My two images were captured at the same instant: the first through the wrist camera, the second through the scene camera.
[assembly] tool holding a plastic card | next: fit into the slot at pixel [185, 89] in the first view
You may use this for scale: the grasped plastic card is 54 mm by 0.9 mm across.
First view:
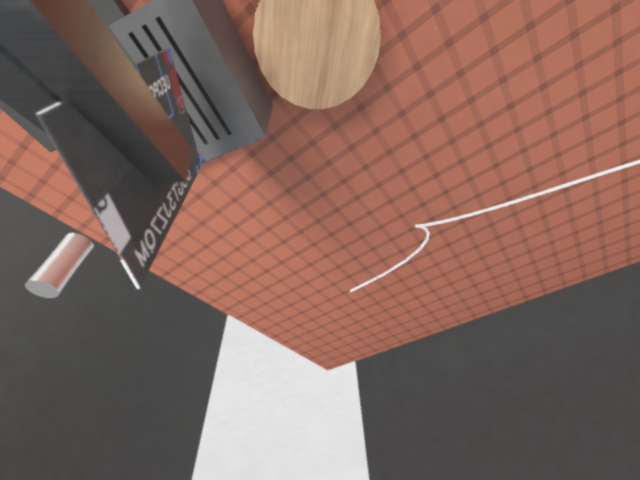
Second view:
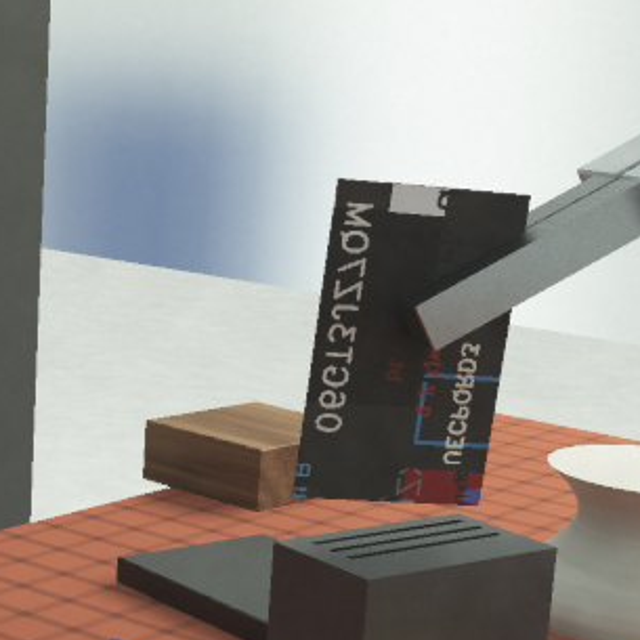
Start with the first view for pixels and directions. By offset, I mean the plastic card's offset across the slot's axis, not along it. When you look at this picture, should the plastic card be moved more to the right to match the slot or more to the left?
left

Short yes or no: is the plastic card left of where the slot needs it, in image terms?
No

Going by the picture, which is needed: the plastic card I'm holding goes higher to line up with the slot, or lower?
higher

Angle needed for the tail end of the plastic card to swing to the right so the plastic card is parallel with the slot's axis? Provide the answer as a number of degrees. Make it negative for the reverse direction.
-2

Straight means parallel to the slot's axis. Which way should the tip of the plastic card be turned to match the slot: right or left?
Right

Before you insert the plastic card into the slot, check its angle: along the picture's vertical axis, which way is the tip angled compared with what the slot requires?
Down

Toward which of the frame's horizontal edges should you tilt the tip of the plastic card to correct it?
Toward the top edge

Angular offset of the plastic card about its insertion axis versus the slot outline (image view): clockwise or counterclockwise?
clockwise
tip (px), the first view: (186, 113)
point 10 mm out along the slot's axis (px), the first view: (179, 96)
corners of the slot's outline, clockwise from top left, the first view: (141, 26), (145, 23), (220, 138), (216, 140)
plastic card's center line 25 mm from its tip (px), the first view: (170, 133)
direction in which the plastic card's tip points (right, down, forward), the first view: [-0.07, -0.64, 0.76]
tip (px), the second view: (386, 501)
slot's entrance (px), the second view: (407, 538)
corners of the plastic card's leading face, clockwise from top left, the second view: (296, 496), (472, 505), (474, 506), (298, 497)
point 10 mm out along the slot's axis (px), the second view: (410, 503)
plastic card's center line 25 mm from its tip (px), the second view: (400, 412)
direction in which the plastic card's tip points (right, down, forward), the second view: [-0.11, 0.96, 0.26]
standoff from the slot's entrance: 11 mm
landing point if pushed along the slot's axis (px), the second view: (383, 540)
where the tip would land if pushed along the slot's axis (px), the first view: (193, 105)
